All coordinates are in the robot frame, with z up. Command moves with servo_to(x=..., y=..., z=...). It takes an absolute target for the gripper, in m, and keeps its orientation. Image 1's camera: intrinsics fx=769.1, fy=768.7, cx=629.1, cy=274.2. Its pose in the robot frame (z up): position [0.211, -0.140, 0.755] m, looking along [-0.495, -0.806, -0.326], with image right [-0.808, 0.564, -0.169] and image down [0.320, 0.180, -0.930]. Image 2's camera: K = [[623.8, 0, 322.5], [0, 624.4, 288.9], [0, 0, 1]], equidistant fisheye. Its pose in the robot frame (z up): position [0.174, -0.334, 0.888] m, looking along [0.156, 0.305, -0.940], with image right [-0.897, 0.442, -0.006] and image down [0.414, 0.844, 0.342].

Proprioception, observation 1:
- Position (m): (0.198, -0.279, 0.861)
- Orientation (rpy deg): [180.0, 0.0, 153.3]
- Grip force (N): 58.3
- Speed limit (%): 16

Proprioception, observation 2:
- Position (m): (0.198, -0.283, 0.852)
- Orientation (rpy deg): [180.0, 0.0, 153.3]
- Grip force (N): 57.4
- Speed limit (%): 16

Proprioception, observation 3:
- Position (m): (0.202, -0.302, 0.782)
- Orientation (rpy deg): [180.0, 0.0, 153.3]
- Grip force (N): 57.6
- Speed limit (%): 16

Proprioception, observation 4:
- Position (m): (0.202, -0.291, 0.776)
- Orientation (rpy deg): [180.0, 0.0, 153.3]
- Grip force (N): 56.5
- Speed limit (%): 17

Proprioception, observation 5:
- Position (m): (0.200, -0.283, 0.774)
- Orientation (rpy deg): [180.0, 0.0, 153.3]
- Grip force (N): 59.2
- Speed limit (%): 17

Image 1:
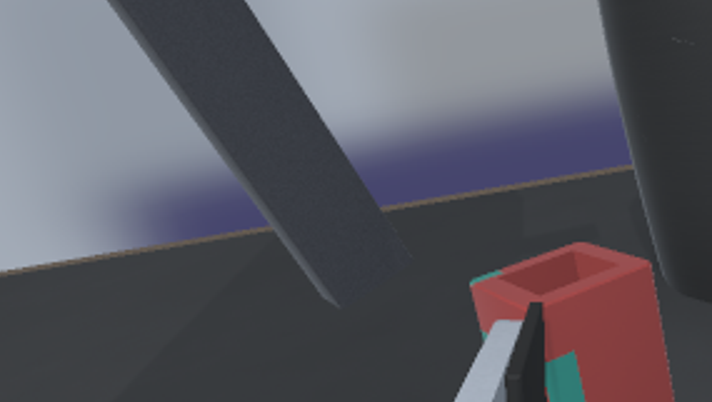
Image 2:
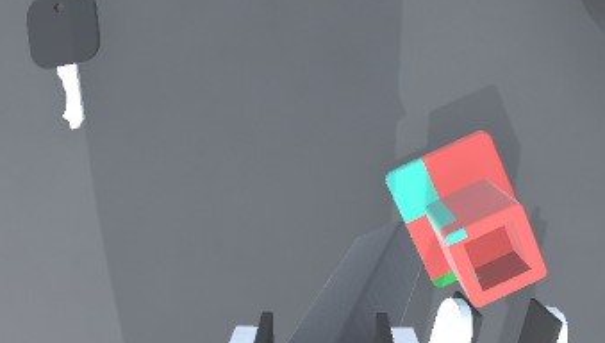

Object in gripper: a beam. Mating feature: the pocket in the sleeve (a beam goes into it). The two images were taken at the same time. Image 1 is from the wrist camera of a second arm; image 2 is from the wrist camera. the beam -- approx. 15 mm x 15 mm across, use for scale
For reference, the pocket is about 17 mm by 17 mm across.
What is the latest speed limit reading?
17%
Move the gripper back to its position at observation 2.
servo_to(x=0.198, y=-0.283, z=0.852)
